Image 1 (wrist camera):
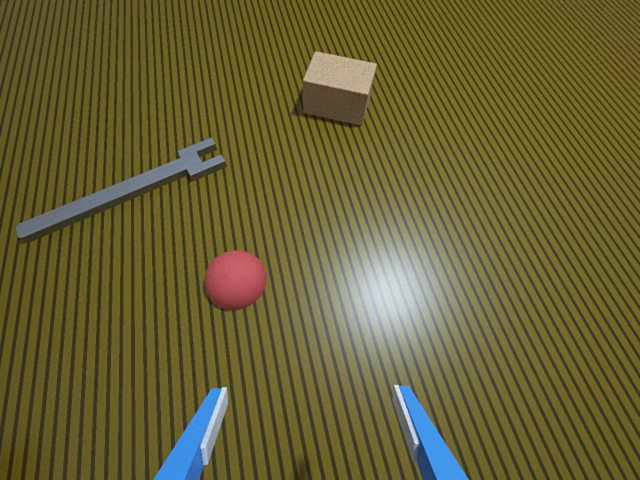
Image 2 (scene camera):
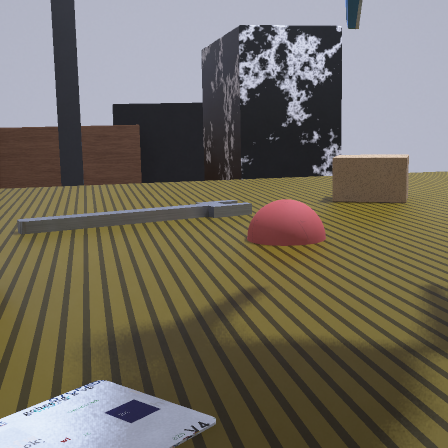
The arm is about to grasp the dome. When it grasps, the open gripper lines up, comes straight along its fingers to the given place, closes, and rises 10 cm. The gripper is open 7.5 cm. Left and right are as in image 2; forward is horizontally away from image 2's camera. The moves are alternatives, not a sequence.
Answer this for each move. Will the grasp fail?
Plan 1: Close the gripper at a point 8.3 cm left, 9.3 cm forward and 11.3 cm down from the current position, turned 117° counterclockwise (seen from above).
Yes.
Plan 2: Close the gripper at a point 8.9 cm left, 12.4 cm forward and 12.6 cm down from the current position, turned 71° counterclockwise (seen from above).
Yes.
